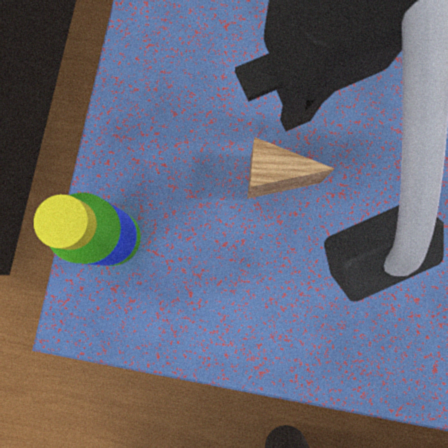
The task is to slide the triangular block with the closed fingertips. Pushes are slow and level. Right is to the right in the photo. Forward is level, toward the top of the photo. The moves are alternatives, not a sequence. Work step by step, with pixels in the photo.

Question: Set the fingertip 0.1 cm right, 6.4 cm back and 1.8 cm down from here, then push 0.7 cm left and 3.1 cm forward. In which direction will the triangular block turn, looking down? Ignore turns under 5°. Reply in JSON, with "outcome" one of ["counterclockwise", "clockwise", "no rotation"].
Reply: Center of mass: [275, 172]
Path: [294, 213] to [284, 172]
Looking along the push, its line passes 0.8 cm right of the center of mass.
Pushing on the right turns it counterclockwise.
Answer: {"outcome": "counterclockwise"}

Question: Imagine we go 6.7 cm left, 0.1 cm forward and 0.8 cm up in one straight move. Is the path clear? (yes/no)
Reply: Path of the gripper's tip: [295, 120] to [199, 114]
Height above the table: 3.0 cm to 3.8 cm
Nothing is in the way.
Answer: yes
